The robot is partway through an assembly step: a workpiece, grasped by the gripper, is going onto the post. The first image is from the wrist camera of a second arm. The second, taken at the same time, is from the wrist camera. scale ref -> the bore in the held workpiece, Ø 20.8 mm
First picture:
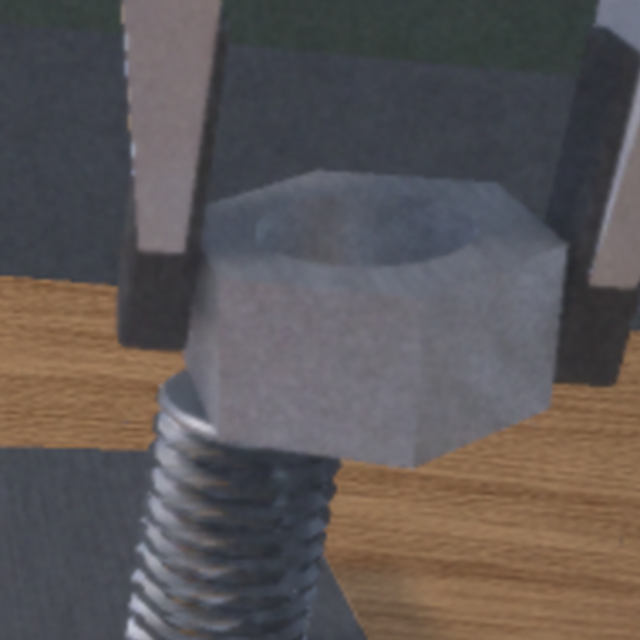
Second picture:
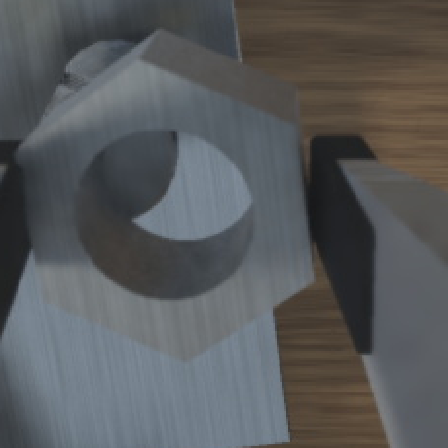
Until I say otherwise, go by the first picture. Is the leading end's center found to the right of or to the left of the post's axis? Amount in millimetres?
Right, 10.1 mm

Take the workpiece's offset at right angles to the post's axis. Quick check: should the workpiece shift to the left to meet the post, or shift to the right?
It should shift to the left.

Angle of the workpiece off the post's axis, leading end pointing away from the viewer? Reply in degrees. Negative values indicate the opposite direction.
3.0

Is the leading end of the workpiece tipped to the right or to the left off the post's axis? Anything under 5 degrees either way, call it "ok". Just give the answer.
Right

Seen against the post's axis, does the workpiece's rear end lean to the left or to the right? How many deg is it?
Left, 7.4 degrees
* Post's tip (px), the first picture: (253, 398)
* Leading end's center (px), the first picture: (357, 386)
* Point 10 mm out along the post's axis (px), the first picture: (267, 307)
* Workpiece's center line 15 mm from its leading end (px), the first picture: (363, 247)
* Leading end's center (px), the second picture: (181, 166)
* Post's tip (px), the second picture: (104, 158)
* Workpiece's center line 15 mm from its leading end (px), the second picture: (165, 209)
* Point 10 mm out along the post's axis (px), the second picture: (99, 183)
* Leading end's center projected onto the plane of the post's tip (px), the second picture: (180, 160)
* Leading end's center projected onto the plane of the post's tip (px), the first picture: (353, 408)

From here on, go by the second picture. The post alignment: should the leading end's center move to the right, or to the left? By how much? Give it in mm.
Left, 10.2 mm

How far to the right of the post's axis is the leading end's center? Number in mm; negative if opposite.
10.2

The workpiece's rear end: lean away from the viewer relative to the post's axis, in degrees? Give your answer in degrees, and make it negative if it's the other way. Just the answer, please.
2.3

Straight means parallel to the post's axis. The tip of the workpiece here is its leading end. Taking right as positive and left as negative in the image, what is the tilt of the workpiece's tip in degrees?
7.6°

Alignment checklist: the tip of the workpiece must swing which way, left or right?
left
